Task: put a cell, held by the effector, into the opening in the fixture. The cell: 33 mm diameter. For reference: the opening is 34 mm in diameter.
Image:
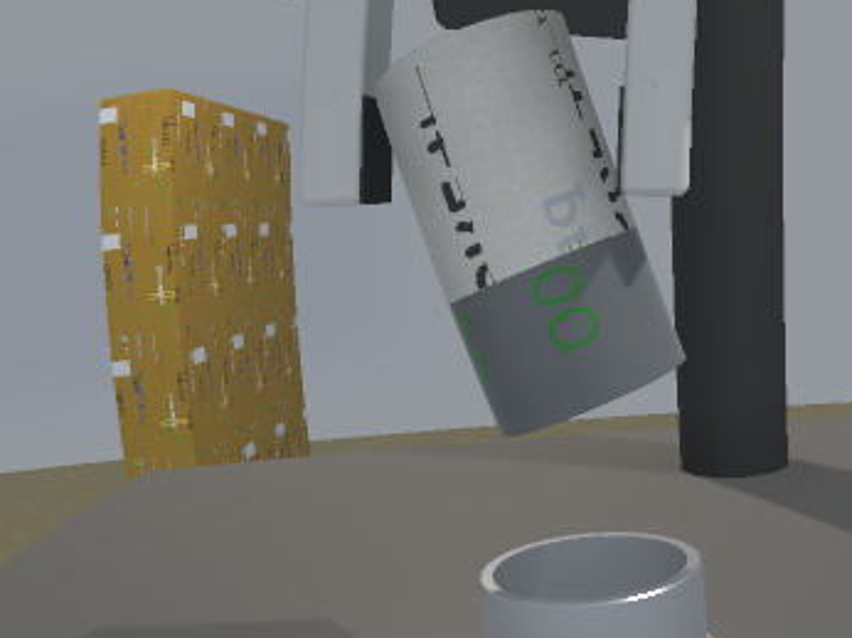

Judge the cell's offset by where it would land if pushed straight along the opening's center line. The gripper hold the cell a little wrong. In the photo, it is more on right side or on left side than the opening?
Right side
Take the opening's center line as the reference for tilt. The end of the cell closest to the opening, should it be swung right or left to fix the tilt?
It should be swung left.
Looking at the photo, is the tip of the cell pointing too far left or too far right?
It's pointing too far right.
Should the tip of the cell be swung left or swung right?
It should be swung left.
